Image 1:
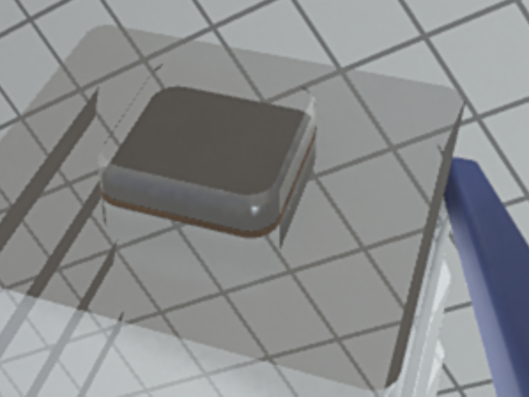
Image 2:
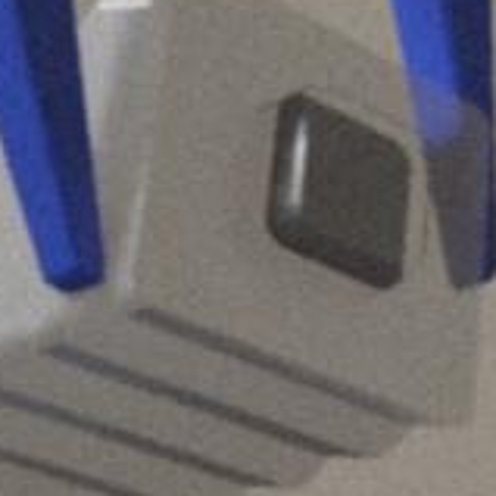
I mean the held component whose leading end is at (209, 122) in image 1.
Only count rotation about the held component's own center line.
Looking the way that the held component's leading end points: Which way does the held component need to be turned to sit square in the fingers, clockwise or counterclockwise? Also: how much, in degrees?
Clockwise, 20°

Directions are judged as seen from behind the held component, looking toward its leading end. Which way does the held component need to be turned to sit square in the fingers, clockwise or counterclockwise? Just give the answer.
Clockwise

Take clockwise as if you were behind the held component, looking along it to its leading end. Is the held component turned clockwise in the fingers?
No

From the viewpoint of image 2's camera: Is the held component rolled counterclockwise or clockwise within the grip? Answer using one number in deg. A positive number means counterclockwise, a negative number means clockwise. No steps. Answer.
-20
